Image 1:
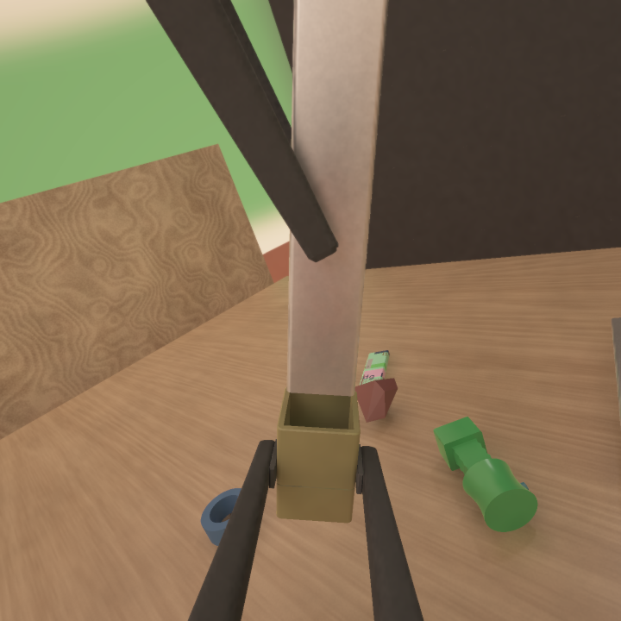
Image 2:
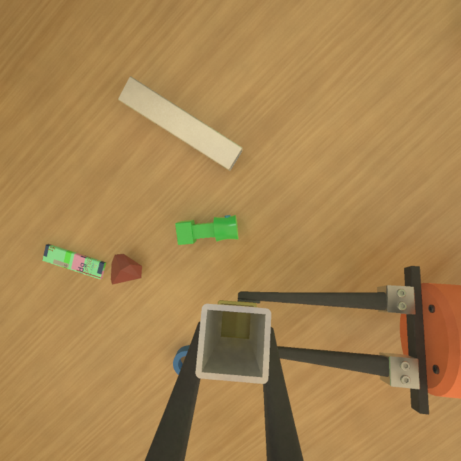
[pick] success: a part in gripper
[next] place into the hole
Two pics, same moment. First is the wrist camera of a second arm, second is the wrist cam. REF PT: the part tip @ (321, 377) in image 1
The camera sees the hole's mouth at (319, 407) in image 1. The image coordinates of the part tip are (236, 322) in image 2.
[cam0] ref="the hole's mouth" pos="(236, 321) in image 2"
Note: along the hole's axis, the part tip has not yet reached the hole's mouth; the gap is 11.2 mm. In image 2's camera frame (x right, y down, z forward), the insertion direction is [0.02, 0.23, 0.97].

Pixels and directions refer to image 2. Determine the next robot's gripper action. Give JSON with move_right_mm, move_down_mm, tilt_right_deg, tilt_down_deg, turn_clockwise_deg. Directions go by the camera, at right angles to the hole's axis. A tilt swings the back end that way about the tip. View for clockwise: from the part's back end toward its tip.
{"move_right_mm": 0.0, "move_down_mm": 0.0, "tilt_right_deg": 0, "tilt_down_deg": 0, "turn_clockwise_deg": 0}
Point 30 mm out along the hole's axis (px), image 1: (324, 321)
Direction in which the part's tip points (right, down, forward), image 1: [-0.04, 0.93, 0.36]
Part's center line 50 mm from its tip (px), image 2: (235, 329)
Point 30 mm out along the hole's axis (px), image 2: (235, 324)
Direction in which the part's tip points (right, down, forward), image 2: [0.02, 0.23, 0.97]
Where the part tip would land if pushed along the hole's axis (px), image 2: (236, 321)
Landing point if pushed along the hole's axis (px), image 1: (319, 407)
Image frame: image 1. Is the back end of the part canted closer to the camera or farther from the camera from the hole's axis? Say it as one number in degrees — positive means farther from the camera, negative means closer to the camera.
0
